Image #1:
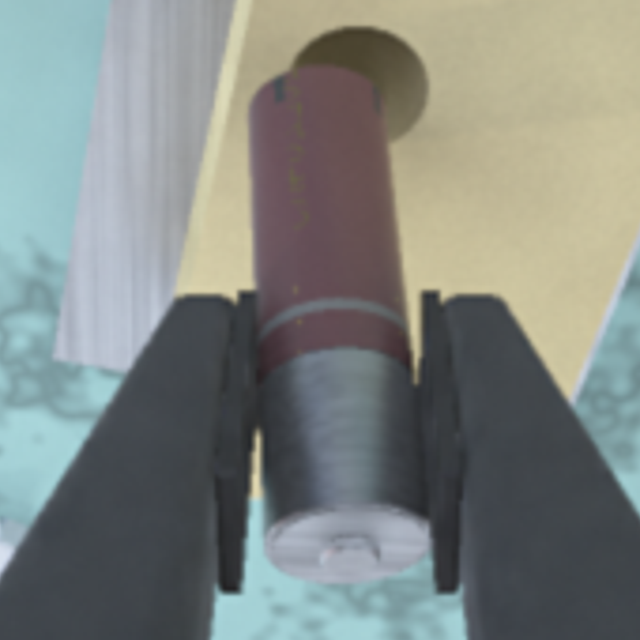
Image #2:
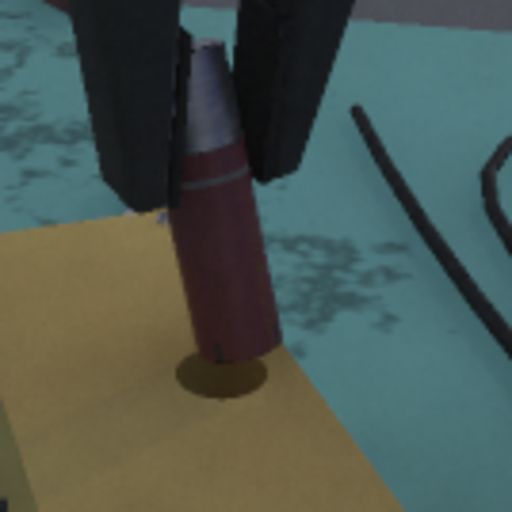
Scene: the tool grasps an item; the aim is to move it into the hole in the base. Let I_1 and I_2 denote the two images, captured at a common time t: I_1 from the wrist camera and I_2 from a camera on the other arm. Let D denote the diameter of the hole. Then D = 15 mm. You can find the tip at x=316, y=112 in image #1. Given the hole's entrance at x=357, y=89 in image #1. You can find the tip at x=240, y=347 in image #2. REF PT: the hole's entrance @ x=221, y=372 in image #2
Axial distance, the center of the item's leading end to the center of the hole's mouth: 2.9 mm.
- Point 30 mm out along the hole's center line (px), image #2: x=222, y=208
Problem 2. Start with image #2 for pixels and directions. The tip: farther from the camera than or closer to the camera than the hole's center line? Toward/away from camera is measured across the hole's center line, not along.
Farther
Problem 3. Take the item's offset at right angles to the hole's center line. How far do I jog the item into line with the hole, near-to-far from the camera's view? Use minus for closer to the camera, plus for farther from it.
-3.2 mm
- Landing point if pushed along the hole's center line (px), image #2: x=240, y=361
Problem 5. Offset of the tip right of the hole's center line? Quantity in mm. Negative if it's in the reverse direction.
3.1
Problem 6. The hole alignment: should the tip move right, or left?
Left
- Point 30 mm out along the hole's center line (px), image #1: x=360, y=257
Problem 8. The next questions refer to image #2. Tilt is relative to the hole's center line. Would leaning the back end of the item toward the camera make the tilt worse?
No
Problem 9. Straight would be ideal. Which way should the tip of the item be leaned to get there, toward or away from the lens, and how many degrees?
Away from the lens, 11°
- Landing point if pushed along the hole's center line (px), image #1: x=316, y=98
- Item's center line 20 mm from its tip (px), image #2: x=216, y=233
